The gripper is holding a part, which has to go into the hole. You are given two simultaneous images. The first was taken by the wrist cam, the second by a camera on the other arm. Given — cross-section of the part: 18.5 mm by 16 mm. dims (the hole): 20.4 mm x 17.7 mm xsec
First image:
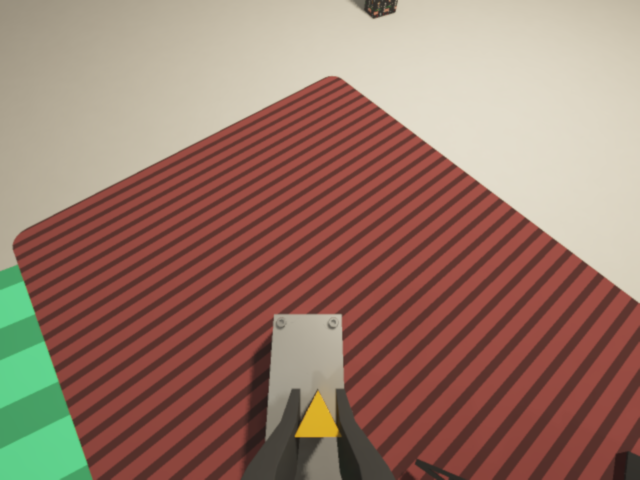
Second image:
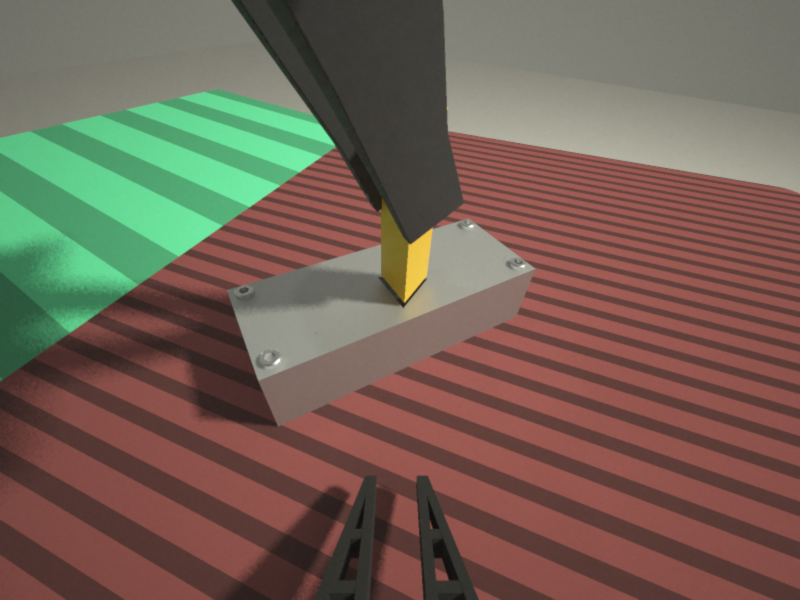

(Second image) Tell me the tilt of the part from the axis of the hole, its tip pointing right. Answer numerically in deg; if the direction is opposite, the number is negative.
0
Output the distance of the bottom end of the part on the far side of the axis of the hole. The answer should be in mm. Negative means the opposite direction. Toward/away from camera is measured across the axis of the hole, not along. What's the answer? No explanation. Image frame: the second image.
0.0
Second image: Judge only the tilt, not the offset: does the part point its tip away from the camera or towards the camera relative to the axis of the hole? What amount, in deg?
0 deg
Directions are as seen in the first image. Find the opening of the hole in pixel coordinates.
(317, 410)
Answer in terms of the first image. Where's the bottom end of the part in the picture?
(317, 410)
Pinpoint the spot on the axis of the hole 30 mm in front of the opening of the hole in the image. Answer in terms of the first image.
(317, 414)
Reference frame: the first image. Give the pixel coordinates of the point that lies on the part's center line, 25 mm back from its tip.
(318, 413)
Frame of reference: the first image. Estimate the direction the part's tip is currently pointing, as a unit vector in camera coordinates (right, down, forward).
[0.00, 0.45, 0.89]
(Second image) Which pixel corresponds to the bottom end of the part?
(404, 283)
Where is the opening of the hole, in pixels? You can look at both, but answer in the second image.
(402, 287)
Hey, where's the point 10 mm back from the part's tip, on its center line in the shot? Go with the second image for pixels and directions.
(405, 263)
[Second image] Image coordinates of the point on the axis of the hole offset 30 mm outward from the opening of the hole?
(407, 220)
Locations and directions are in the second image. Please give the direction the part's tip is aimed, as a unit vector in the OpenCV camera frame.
[-0.04, 0.71, 0.71]
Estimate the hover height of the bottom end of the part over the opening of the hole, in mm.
1.9
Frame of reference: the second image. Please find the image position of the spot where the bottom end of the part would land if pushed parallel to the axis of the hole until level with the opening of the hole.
(403, 287)
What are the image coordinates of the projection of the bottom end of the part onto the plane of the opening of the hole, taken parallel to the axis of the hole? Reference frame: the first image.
(317, 409)
